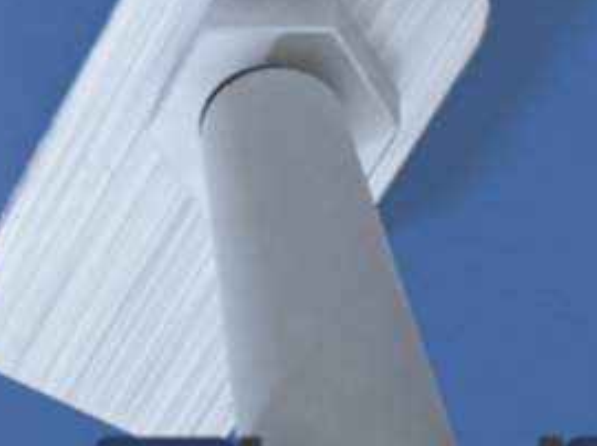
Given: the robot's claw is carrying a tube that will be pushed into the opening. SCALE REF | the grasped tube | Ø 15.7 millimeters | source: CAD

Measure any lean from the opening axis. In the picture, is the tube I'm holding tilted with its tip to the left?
Yes
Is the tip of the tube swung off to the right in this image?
No.
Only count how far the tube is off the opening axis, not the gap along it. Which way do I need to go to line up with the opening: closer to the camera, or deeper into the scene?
Deeper into the scene.
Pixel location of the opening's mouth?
(272, 131)
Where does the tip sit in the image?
(273, 135)
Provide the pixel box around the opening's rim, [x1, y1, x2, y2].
[199, 65, 344, 196]
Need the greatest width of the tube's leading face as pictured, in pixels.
148
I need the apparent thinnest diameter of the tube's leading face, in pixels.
130
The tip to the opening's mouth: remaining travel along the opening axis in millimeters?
3.6 mm
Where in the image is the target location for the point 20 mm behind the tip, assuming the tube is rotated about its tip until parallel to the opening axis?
(257, 232)
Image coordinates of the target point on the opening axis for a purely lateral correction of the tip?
(269, 147)
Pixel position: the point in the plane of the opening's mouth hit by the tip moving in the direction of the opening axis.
(276, 120)
